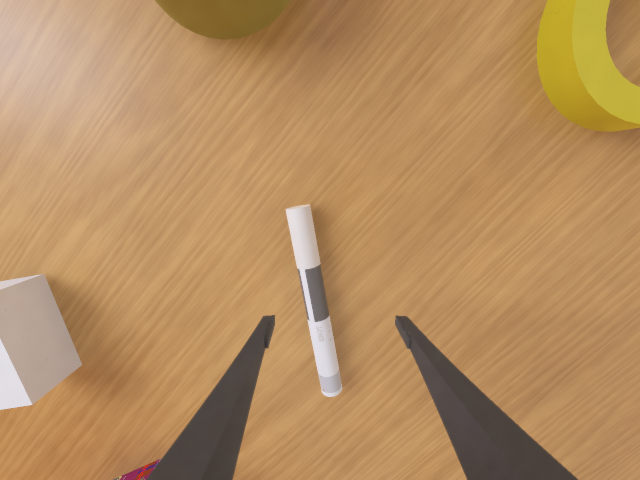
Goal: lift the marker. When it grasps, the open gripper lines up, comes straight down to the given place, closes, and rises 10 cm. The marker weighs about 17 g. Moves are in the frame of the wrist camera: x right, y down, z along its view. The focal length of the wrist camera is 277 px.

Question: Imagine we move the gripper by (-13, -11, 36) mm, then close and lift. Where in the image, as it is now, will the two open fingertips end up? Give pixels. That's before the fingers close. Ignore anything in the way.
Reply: (264, 286) and (361, 287)

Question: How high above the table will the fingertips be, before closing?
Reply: 13 mm

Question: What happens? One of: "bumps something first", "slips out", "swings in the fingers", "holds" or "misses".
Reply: slips out

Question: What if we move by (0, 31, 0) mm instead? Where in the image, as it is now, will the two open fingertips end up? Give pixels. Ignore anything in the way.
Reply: (275, 376) and (395, 376)

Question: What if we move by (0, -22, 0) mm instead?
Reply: (275, 279) and (395, 280)

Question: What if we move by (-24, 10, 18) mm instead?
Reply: (240, 327) and (347, 327)

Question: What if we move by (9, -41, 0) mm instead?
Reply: (291, 242) and (411, 243)
